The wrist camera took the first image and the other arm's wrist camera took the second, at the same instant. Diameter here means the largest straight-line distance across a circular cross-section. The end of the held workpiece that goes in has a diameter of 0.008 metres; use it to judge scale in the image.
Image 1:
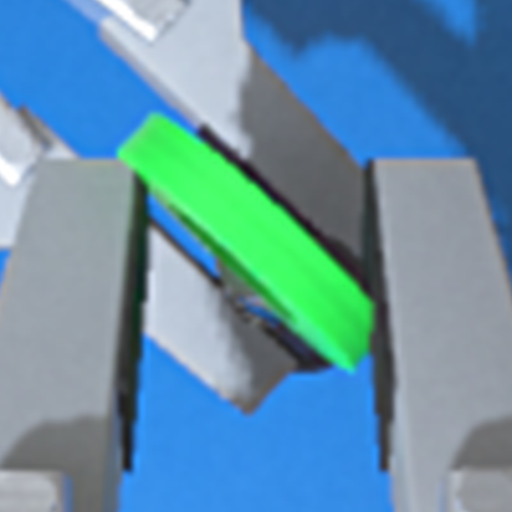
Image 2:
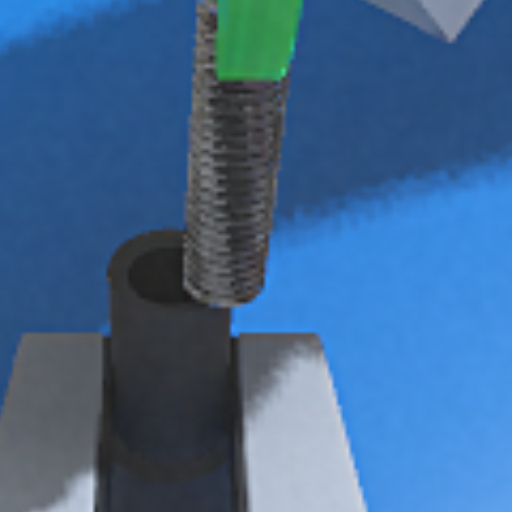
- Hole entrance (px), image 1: (315, 286)
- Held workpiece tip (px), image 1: (262, 293)
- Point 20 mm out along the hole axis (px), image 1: (322, 261)
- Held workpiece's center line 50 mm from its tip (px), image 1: (247, 227)
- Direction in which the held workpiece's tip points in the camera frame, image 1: [0.03, 0.10, 0.99]
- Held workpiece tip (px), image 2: (223, 281)
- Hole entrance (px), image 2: (170, 269)
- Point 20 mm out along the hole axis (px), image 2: (170, 95)
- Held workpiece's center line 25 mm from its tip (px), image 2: (243, 50)
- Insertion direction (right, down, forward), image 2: [0.00, 0.66, 0.75]
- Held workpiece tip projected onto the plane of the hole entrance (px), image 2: (223, 297)
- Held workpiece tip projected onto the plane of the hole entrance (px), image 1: (262, 295)

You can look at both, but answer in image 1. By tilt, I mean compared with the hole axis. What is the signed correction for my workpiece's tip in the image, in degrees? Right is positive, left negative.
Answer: -1.6°

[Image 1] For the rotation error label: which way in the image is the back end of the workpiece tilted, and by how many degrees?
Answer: Left, 1.6°

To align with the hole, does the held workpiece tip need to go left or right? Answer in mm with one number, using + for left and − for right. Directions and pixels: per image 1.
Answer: -6

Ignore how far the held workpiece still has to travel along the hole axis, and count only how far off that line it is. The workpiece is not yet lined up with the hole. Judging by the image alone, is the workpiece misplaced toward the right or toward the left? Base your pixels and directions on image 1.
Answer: Toward the left

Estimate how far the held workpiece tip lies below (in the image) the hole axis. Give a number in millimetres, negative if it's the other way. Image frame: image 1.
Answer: 1
